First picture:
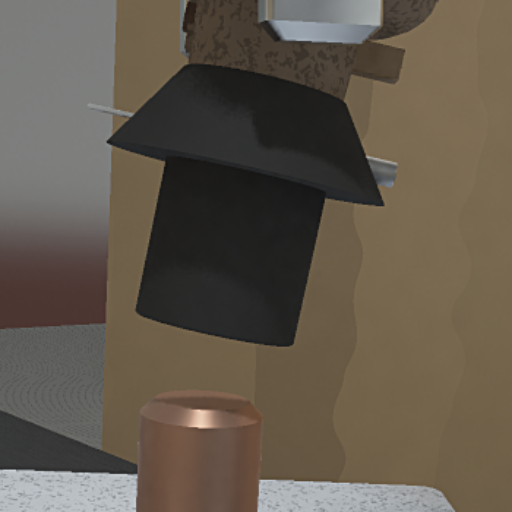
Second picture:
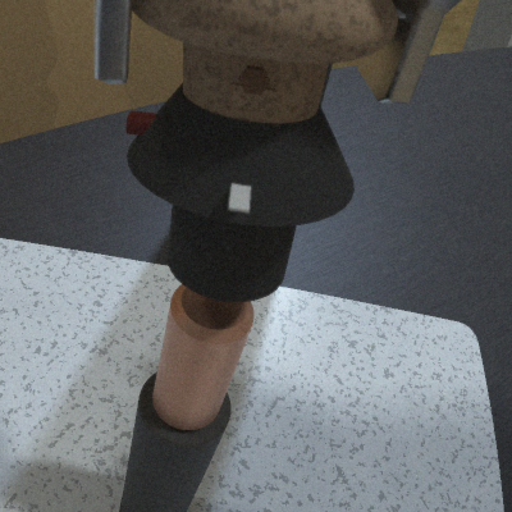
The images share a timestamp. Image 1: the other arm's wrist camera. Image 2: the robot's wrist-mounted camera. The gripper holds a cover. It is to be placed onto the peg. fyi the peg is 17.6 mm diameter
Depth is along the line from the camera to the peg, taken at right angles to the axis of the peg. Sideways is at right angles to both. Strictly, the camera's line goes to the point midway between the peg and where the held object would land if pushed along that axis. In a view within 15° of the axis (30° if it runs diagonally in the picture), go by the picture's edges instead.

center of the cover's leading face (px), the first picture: (214, 328)
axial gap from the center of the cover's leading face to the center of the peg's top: 10.4 mm
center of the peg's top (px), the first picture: (202, 399)
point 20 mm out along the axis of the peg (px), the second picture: (233, 231)
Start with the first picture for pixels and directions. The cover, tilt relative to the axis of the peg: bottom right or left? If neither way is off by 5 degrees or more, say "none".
left
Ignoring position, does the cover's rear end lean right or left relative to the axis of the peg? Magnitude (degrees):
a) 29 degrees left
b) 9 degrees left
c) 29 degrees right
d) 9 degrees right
d
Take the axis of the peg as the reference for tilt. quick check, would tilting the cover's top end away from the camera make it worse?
yes
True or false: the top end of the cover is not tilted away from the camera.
False
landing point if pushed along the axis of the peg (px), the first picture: (210, 400)
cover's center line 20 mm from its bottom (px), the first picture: (244, 188)
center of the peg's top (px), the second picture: (214, 302)
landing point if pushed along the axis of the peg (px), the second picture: (217, 298)
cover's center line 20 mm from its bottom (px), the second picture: (240, 171)
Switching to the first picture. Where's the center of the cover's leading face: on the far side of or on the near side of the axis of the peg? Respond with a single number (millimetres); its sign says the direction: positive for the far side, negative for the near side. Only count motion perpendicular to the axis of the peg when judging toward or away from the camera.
-0.5
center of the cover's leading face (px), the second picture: (226, 264)
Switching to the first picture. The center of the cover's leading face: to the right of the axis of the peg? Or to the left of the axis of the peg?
right
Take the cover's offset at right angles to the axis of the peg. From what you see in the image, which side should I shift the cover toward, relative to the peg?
The left
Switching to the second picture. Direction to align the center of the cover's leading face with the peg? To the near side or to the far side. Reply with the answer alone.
near side
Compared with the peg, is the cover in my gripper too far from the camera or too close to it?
It's too far from the camera.
